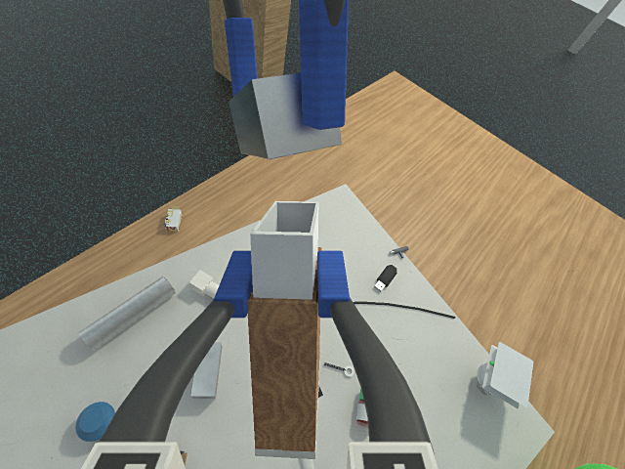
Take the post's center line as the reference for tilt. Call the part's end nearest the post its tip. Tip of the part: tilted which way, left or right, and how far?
10° to the right

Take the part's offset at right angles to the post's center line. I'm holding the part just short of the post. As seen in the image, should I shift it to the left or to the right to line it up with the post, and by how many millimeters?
To the right, 2.9 mm
